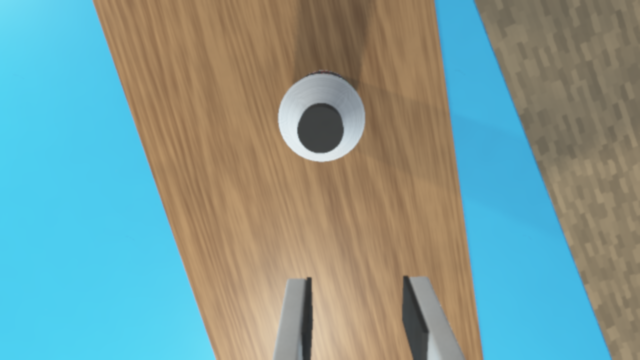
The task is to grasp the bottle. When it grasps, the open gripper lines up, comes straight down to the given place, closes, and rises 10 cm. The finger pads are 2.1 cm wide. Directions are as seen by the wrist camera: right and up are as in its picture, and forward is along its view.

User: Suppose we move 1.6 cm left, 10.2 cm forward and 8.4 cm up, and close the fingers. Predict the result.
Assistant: It's held firmly, and lifts cleanly.

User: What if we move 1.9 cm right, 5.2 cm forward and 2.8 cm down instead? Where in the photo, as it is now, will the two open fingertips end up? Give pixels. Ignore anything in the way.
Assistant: [350, 323] and [419, 322]

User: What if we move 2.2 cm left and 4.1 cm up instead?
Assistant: [260, 200] and [349, 198]
